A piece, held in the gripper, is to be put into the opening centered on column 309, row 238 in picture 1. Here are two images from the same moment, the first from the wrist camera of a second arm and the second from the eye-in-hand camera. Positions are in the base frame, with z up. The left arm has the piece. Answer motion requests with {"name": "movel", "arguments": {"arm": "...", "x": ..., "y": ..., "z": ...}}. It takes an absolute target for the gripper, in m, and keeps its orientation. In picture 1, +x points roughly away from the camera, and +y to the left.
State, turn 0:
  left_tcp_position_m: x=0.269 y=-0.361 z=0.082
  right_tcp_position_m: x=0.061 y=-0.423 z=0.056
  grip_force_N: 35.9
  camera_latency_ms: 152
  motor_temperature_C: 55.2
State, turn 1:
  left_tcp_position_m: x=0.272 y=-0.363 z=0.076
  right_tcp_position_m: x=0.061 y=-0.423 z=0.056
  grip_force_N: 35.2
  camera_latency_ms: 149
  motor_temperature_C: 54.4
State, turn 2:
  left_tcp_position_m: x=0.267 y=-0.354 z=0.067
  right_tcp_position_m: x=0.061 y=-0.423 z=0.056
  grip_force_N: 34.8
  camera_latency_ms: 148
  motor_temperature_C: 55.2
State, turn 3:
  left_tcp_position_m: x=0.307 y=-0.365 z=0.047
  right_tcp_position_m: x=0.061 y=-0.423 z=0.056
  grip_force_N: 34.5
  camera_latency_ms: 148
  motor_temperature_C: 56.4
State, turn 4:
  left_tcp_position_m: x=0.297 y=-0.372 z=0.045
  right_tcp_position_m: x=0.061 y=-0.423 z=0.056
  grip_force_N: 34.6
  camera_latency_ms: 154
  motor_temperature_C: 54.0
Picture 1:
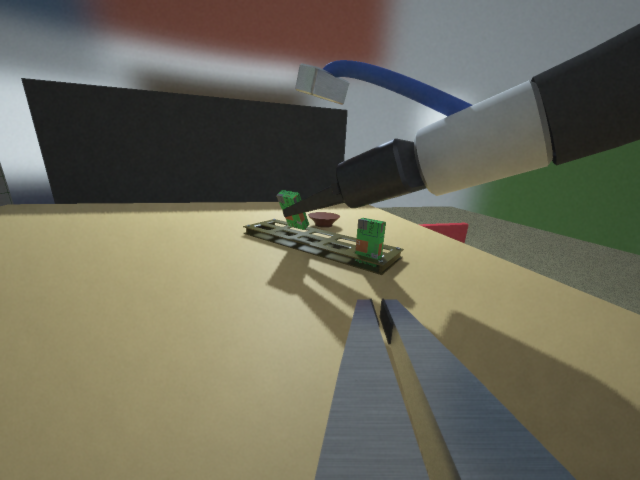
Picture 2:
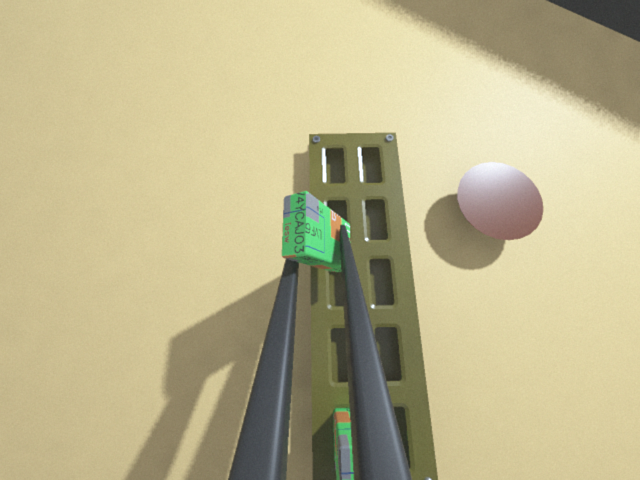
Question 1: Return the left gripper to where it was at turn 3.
{"name": "movel", "arguments": {"arm": "left", "x": 0.307, "y": -0.365, "z": 0.047}}

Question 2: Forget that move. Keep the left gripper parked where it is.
{"name": "movel", "arguments": {"arm": "left", "x": 0.297, "y": -0.372, "z": 0.045}}

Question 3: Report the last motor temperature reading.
54.0 C
